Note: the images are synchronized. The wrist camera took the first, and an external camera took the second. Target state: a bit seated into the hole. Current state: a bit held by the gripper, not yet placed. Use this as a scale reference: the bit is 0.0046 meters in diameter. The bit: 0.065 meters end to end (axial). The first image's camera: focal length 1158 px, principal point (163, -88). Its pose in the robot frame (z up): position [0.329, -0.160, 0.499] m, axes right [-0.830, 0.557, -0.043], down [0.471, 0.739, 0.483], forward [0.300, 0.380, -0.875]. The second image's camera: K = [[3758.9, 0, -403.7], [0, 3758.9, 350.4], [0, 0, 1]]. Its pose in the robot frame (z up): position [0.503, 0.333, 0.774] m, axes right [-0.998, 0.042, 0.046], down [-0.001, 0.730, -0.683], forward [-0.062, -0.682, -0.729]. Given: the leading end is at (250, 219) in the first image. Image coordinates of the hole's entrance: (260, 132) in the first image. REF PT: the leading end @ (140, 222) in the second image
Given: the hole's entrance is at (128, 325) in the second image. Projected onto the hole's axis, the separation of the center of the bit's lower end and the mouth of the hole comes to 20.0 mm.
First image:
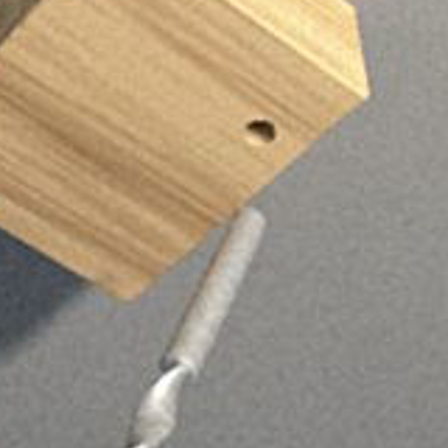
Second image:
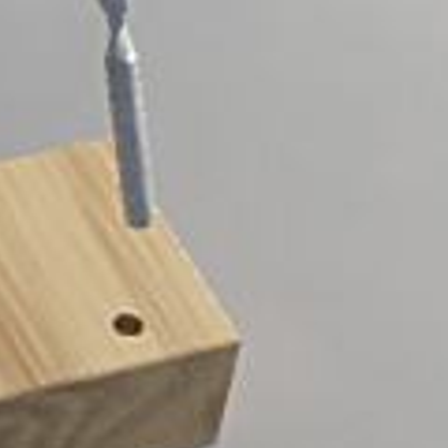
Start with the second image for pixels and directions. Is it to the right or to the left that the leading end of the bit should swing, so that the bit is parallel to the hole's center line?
Left

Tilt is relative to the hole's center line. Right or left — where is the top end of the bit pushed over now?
It is pushed over to the left.

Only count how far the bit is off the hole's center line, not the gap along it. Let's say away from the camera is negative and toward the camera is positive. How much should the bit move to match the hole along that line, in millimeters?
+1.8 mm

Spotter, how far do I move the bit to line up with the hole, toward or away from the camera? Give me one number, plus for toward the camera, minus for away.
+1.8 mm

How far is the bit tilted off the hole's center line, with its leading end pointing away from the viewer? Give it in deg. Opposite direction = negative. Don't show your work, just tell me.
-10
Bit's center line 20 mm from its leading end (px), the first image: (203, 318)
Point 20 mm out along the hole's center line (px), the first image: (264, 227)
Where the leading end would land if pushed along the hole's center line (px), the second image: (120, 314)
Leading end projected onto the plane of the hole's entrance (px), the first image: (247, 125)

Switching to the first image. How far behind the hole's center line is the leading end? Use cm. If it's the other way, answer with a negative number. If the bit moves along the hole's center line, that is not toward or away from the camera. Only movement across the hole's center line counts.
-0.14

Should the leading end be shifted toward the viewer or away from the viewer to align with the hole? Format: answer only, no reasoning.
Away
